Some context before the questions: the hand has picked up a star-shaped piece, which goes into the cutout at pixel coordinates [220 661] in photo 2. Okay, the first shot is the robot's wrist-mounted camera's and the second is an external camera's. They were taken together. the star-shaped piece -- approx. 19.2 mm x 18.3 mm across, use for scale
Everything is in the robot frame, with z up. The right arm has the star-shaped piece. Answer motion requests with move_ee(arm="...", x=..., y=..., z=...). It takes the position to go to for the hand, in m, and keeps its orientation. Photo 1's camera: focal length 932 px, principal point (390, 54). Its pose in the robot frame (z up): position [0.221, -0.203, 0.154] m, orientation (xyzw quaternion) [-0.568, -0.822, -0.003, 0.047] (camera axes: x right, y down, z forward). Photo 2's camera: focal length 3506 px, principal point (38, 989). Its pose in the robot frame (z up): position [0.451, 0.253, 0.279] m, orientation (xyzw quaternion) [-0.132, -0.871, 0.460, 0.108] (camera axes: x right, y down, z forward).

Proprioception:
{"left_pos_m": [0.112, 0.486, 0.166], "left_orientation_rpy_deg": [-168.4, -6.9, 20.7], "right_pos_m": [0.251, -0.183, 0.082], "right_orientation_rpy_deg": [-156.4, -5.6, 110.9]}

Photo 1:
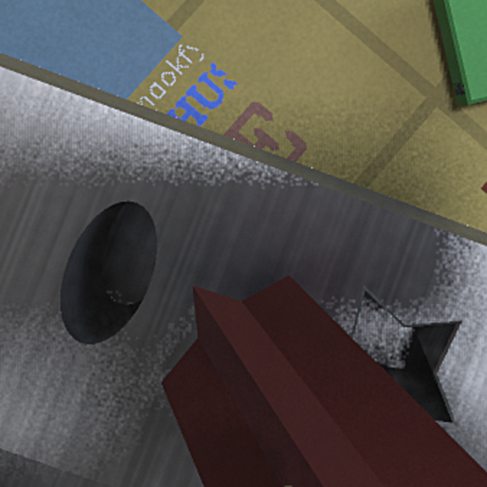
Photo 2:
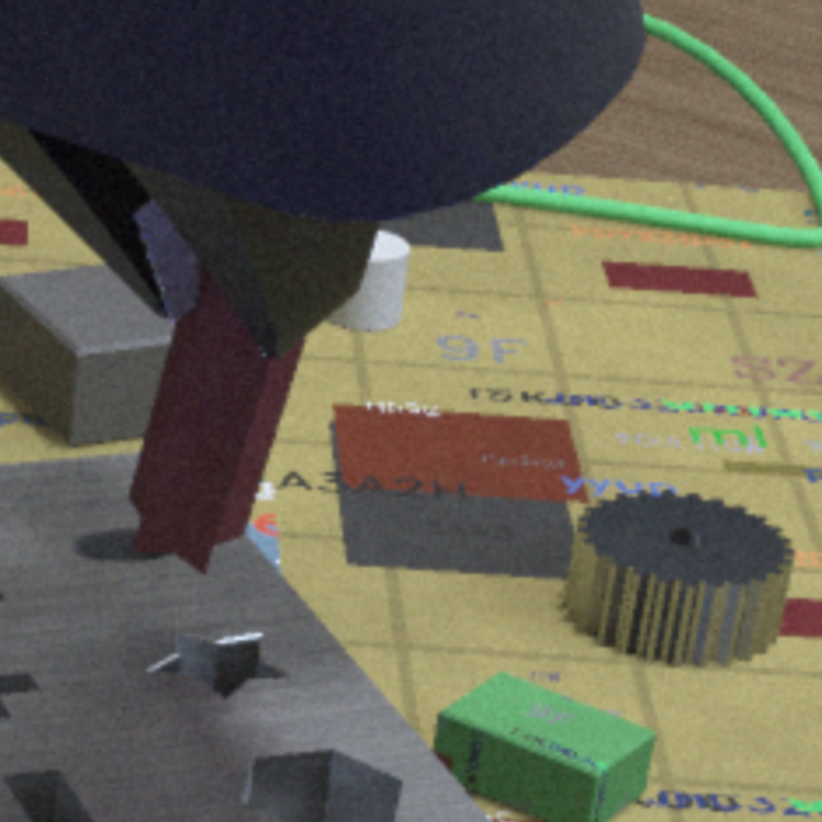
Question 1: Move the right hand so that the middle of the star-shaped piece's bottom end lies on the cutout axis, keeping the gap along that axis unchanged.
move_ee(arm="right", x=0.251, y=-0.163, z=0.082)
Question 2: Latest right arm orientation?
[-156.4, -5.6, 110.9]
